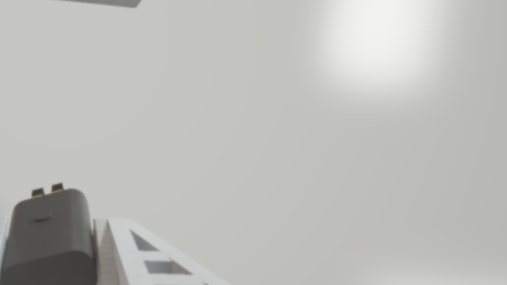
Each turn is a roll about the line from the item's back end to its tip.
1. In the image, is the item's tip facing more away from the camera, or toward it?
away
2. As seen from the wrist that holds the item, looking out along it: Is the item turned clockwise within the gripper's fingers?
no
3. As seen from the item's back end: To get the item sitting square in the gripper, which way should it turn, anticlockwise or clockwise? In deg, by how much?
17° clockwise
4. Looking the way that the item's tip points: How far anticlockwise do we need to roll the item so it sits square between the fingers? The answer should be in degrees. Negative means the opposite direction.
-17
